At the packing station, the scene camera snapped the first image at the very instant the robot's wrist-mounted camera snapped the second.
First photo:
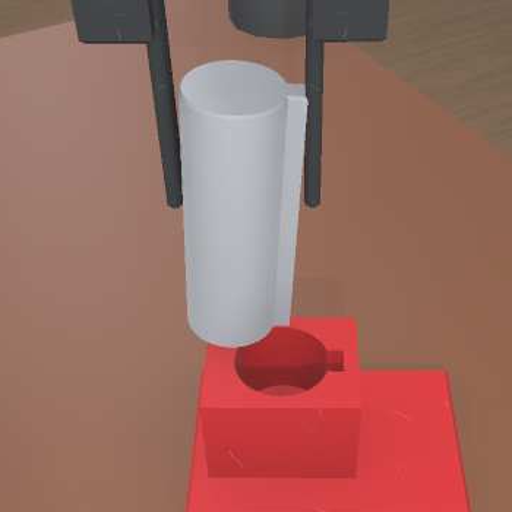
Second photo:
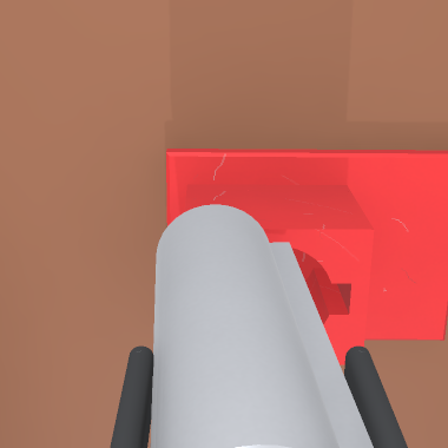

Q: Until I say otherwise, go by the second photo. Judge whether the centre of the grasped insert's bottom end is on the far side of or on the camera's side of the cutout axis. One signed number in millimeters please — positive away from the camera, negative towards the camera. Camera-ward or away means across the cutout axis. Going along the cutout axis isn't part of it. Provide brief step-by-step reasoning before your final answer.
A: The second photo: tip at [213, 256], cutout at [275, 298]
The first photo: tip at [231, 316], cutout at [281, 360]
Let g be the gap along the axis, d the offset away from the second photo's camera, and s the offset to the right in the second photo
s ≈ -11.5 mm
In the second photo it looks -10.1 mm out along the axis: 0.48 g + 0.87 d + 0.07 s = -10.1
In the first photo it looks 11.4 mm out along the axis: 0.69 g - 0.72 d + 0.06 s = 11.4
Solving: g = 4.0 mm, d = -12.9 mm
=> -12.9
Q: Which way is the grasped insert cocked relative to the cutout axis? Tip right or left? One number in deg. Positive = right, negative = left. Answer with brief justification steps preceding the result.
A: Tip at [213, 256]
50 mm back along its center line: [240, 434]
If it were straight, that would be at [214, 425]
The difference has a component of 24.4 px right
At about 8.02 px/mm, that's 24.4 / 8.02 = 3.0 mm
Its rear end leans asin(3.0 / 50) = 3° that way, so its tip points left
=> -3
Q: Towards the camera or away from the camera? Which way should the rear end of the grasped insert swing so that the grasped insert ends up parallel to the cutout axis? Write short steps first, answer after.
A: Tip at [213, 256]
50 mm back along its center line: [240, 434]
If it were straight, that would be at [214, 425]
The difference has a component of 12.4 px away from the camera
At about 6.73 px/mm, that's 12.4 / 6.73 = 1.8 mm
Its rear end leans asin(1.8 / 50) = 2° that way, so its tip points towards the camera
=> towards
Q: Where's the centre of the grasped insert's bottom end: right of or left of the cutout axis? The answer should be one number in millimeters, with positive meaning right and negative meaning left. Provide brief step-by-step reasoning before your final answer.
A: Tip at [213, 256], cutout at [275, 298]
Gap along the axis ≈ 4.1 mm
Pushed straight in, it lands at [213, 247]
Its miss has a component of 56.3 px left
Scale that way ≈ 4.9 px/mm
Offset = 56.3 / 4.9 = 11.5 mm
=> -11.5
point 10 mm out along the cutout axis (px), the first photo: [281, 331]
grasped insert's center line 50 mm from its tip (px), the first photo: [233, 150]
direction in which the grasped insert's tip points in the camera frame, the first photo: [-0.05, 0.68, 0.73]
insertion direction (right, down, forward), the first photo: [0.01, 0.71, 0.71]
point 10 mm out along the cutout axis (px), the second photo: [280, 323]
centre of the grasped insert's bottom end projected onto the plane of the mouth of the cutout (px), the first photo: [232, 328]
